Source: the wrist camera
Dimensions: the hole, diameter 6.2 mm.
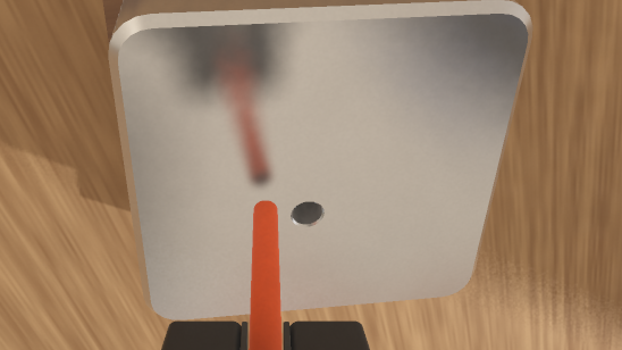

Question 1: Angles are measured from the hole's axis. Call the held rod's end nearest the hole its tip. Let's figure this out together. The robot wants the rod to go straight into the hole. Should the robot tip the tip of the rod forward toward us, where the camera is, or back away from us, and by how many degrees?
Forward toward us, 9 degrees.

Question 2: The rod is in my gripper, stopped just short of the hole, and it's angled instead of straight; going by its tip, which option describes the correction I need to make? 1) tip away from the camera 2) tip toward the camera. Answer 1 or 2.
2

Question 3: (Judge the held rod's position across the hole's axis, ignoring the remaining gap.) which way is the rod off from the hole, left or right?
left

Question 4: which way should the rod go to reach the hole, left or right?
right

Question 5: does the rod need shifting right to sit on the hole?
yes

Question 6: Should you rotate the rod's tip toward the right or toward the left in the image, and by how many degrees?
Toward the left, 4°

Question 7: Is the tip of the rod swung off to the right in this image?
Yes.

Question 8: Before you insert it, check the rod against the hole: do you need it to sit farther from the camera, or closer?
Farther
